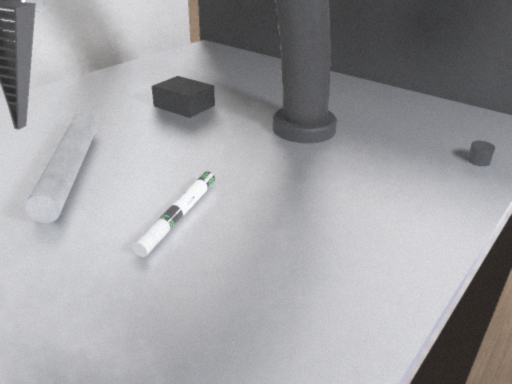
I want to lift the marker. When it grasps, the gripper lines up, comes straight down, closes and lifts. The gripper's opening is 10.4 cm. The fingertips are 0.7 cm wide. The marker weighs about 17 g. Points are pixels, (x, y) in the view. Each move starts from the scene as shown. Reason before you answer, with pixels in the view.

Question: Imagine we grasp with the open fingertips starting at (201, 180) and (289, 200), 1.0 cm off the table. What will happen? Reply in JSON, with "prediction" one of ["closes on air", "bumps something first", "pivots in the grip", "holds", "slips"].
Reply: Way in: a finger hits the marker at (202, 175).
Answer: {"prediction": "bumps something first"}

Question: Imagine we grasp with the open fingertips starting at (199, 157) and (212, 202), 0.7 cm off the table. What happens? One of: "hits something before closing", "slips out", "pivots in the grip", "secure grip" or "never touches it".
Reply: Way in: clear.
The fingers overlap it by 0.9 cm from their tips.
They meet a corner or a slope.
That's too steep for friction to hold.
Answer: slips out

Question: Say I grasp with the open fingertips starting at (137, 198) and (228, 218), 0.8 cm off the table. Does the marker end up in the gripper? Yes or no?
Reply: Way in: clear.
The fingers overlap it by 0.8 cm from their tips.
Width at the pads: 1.5 cm
Once gripped, the pads press on it head-on.
Weight: about 17 g
Center of mass: (178, 209), 0.5 cm horizontally from the middle of where it's gripped
The pads can hold that.
Answer: Yes

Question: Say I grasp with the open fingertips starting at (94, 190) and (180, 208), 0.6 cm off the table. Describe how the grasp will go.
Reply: Way in: a finger hits the marker at (178, 202).
Answer: A finger hits the marker on the way in.

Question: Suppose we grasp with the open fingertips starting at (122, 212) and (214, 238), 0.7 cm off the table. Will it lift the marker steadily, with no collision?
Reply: Way in: clear.
The fingers overlap it by 1.0 cm from their tips.
Width at the pads: 1.5 cm
Once gripped, the pads press on it head-on.
Weight: about 17 g
Center of mass: (178, 209), 2.6 cm horizontally from the middle of where it's gripped
The pads can hold that.
Answer: Yes.
